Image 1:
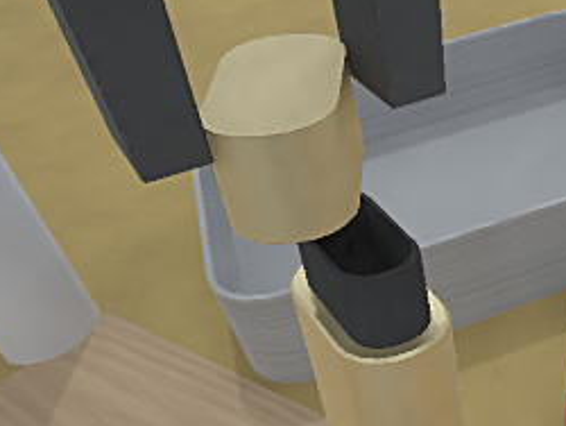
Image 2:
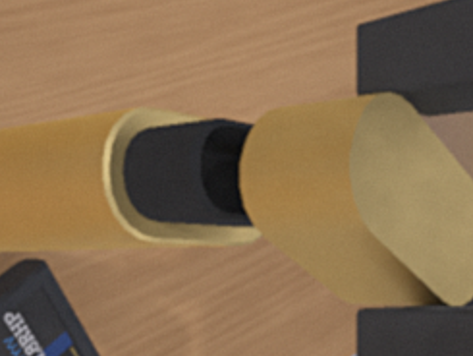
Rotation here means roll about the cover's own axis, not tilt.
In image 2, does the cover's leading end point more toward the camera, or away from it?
away
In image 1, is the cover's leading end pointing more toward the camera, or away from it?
away
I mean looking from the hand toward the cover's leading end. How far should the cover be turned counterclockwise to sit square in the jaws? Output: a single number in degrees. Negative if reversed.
27
